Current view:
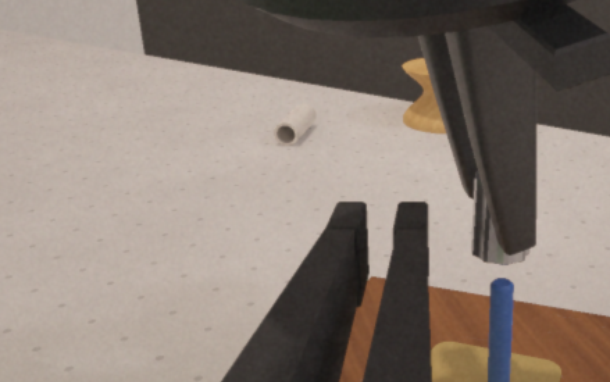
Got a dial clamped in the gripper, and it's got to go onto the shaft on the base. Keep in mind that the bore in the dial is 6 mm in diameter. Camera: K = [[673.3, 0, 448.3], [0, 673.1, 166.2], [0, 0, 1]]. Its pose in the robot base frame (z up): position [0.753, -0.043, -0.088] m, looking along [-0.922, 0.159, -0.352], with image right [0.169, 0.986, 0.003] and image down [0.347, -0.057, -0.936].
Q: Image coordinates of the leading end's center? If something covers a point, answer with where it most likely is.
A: (499, 252)

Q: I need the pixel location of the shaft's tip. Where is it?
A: (502, 282)

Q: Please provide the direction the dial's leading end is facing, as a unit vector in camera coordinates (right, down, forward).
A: [-0.04, 0.95, 0.32]

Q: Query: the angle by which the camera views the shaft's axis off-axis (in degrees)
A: 60

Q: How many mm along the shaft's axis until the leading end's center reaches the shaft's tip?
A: 6.9 mm

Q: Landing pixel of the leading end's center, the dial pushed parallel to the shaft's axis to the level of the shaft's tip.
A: (498, 278)

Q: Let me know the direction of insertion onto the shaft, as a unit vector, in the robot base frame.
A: [0.00, 0.00, -1.00]

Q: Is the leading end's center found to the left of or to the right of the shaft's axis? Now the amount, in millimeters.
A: 0.8 mm left

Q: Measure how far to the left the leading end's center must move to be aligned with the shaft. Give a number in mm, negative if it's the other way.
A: -0.8

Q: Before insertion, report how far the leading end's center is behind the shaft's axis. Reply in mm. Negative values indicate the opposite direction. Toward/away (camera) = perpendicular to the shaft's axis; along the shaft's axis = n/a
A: 1.8

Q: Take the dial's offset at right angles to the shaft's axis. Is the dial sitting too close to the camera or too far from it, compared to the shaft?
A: Too far

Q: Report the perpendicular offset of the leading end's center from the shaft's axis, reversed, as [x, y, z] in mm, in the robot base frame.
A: [2.0, 0.4, 0.0]

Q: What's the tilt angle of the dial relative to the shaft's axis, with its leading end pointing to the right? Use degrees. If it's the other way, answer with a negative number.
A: -2

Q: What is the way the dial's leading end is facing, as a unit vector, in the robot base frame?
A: [0.02, -0.04, -1.00]

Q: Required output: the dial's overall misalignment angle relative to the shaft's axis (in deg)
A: 3
